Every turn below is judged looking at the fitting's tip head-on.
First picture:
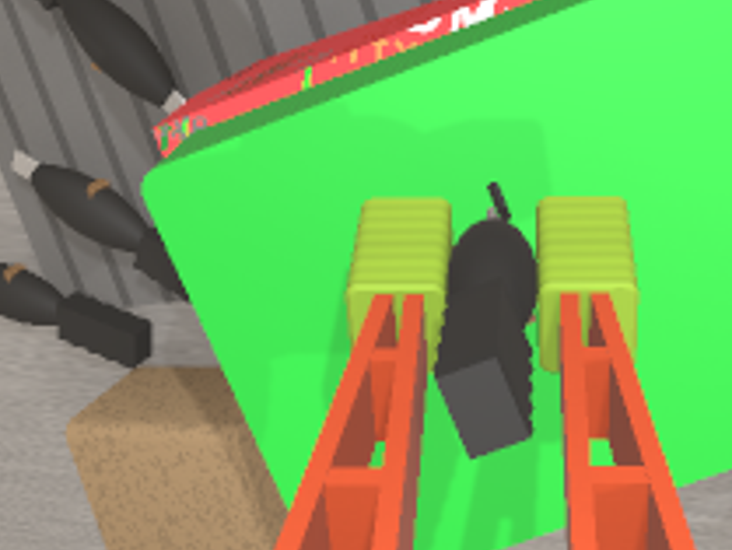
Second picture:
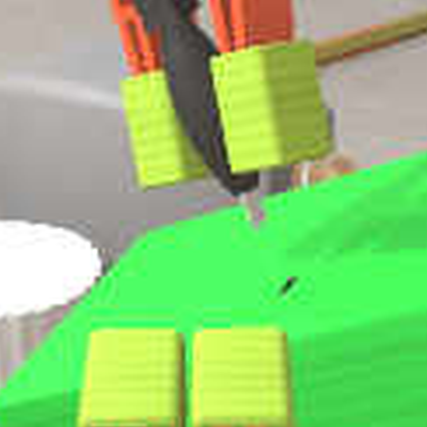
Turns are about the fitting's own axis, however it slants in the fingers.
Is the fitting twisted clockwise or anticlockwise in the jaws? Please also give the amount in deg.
clockwise, 20.6°
